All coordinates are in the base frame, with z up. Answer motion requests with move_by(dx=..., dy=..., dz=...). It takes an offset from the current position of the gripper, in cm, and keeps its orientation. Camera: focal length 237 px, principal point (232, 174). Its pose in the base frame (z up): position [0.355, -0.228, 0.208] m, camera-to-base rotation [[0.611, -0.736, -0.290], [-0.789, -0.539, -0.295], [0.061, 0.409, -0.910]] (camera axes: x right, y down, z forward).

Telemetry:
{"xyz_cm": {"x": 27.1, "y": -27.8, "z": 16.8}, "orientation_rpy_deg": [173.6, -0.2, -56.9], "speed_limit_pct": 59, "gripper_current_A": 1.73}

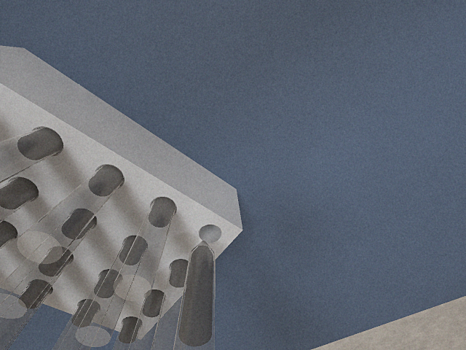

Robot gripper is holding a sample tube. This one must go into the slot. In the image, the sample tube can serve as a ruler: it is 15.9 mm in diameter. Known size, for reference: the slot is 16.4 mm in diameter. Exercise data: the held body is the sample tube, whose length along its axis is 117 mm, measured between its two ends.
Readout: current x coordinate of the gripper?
27.1 cm

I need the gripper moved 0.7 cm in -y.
move_by(dx=0.0, dy=-0.7, dz=0.0)
